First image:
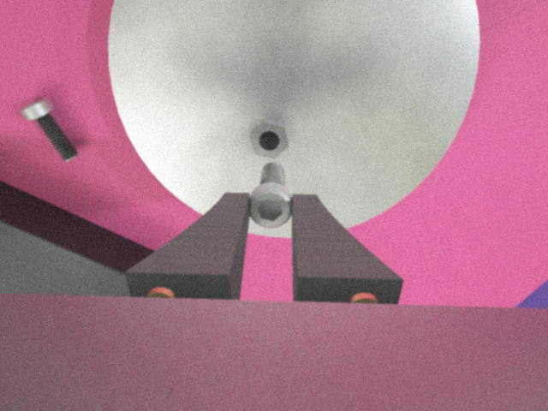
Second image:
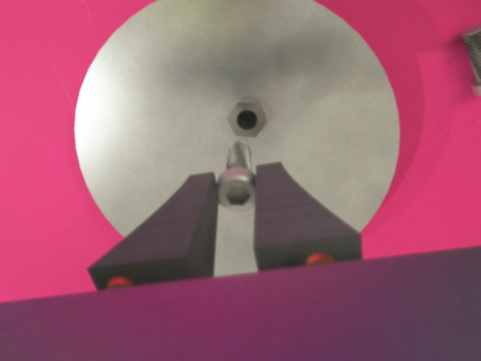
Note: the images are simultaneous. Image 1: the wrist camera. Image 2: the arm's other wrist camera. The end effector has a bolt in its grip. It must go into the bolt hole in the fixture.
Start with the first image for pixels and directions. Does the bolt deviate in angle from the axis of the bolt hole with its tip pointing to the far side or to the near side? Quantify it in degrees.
3° to the far side

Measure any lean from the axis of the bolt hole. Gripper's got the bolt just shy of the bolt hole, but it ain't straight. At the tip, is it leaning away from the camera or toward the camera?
Away
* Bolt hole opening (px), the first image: (269, 141)
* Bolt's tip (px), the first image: (273, 172)
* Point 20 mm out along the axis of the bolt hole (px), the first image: (267, 161)
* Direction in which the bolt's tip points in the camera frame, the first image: [0.03, -0.46, 0.89]
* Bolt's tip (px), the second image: (239, 151)
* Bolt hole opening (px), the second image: (247, 120)
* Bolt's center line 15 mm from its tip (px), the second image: (238, 173)
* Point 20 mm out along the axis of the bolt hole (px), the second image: (246, 138)
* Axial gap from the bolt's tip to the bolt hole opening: 29 mm
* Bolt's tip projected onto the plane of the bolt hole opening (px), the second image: (241, 121)
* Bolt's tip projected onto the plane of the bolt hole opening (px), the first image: (274, 140)

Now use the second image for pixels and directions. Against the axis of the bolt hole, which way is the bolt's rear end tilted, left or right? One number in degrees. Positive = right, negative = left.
1
